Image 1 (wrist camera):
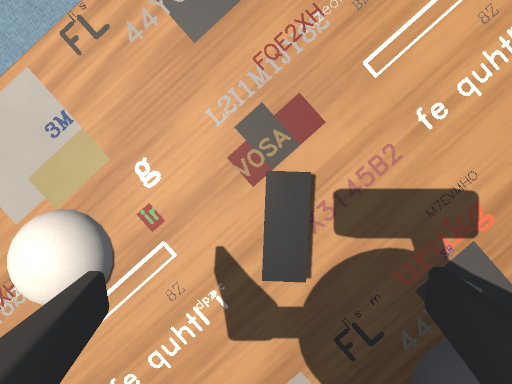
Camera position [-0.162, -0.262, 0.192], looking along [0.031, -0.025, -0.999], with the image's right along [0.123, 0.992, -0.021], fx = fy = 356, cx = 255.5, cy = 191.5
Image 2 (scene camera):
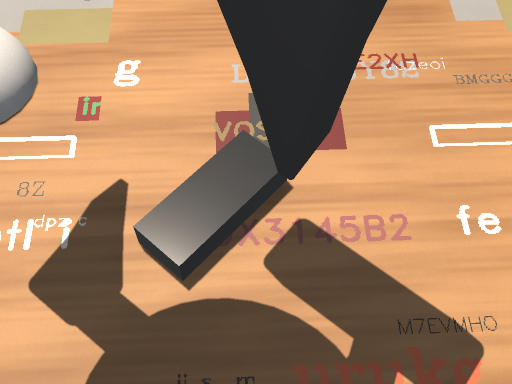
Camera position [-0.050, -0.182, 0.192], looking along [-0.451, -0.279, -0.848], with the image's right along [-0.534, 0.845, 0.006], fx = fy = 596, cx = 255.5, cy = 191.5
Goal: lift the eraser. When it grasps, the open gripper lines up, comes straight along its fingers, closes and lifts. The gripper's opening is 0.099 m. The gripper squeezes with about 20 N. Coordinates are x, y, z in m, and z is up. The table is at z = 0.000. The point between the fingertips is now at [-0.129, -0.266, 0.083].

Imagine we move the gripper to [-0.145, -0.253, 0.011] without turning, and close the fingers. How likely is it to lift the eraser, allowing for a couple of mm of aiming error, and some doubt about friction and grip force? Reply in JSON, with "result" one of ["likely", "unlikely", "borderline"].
{"result": "borderline"}
